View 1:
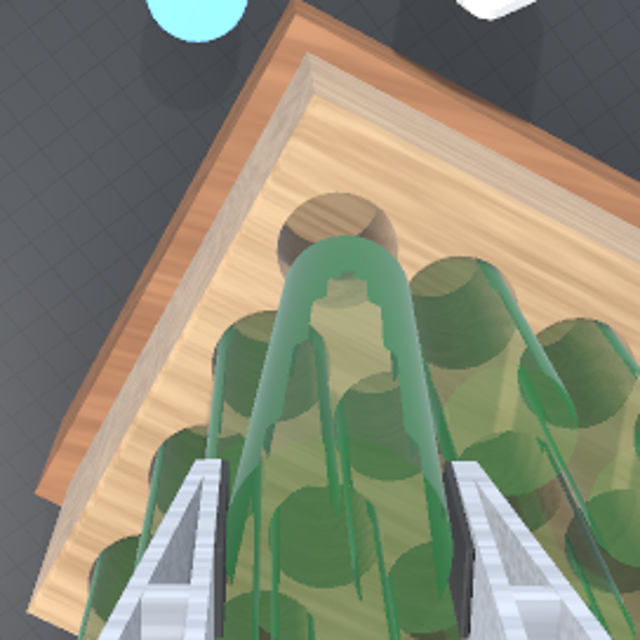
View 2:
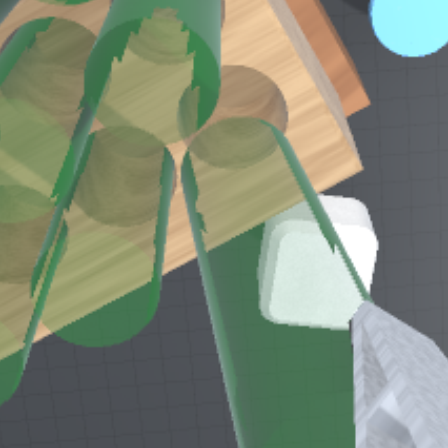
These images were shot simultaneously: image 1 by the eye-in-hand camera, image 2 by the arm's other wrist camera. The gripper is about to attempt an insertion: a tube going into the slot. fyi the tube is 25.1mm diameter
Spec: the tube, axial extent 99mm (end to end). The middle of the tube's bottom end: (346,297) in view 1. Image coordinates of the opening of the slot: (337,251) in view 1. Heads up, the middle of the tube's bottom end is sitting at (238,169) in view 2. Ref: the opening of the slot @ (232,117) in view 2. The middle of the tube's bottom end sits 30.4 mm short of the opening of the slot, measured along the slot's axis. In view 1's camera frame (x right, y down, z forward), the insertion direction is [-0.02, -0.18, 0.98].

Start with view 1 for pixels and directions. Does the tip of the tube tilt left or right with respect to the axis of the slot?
Right
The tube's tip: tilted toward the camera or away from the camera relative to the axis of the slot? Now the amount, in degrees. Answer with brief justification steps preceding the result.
If it were straight, the tube would be seen about 22° from end-on
It's seen about 16° from end-on
Its rear end leans 22 - 16 = 6° toward the camera, so its tip points away from the camera
Answer: 6° away
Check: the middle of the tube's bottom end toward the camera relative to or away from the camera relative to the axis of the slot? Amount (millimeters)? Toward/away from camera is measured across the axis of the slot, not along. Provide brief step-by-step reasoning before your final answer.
View 1: tip at (346,297), slot at (337,251)
View 2: tip at (238,169), slot at (232,117)
Let g be the gap along the axis, d the offset away from view 1's camera, and s the offset to the right in view 1
s ≈ 0.2 mm
In view 1 it looks 9.1 mm out along the axis: 0.33 g + 0.94 d = 9.1
In view 2 it looks 11.2 mm out along the axis: 0.35 g - 0.38 d + 0.86 s = 11.2
Solving: g = 30.4 mm, d = -1.0 mm
Answer: 1.0 mm toward
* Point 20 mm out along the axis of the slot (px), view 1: (343,283)
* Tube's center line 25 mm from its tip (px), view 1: (345,336)
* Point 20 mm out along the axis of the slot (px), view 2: (233,148)
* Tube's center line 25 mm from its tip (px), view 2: (256,219)
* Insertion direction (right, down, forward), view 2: [-0.06, -0.27, 0.96]
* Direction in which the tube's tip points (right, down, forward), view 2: [-0.19, -0.26, 0.95]
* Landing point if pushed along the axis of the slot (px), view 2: (236,120)
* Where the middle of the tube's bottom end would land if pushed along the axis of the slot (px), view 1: (337,246)
